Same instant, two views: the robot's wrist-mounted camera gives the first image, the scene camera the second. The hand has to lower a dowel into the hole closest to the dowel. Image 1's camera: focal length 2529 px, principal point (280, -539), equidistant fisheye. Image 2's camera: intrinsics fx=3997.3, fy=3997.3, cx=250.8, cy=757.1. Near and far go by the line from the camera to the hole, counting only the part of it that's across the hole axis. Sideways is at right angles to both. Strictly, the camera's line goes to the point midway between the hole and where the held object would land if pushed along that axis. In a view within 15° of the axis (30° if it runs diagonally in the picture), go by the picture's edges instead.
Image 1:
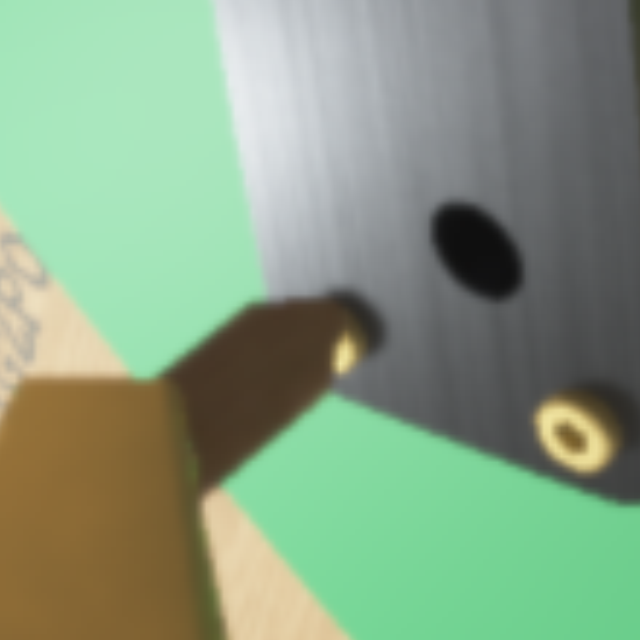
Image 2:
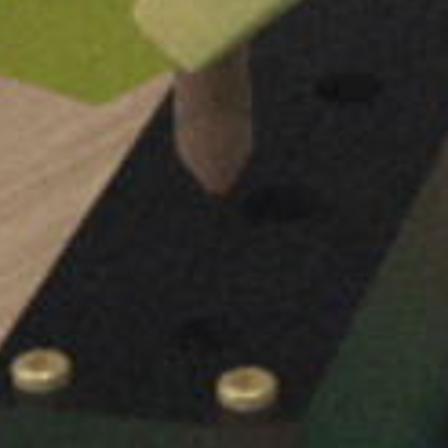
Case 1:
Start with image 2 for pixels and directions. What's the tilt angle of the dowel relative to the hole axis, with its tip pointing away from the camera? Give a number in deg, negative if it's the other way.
+1
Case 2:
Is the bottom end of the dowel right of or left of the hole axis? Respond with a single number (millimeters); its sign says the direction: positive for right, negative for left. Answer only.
+1.7
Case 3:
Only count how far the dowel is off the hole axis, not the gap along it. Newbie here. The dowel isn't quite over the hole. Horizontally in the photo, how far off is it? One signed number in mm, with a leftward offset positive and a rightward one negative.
-1.7 mm
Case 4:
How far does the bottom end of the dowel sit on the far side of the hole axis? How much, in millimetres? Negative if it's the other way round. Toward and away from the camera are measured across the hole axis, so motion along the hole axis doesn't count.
+3.5
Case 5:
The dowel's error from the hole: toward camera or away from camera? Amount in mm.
Away from camera, 3.5 mm.
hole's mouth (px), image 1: (476, 251)
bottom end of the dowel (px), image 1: (332, 312)
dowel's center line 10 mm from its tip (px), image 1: (203, 418)
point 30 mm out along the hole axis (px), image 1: (94, 554)
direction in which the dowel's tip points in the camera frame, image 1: [0.64, -0.31, 0.70]
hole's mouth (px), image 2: (207, 334)
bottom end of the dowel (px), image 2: (217, 188)
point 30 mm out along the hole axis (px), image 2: (184, 14)
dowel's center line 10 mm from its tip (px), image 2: (211, 82)
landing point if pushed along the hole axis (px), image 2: (225, 313)
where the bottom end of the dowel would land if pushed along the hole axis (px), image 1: (477, 197)
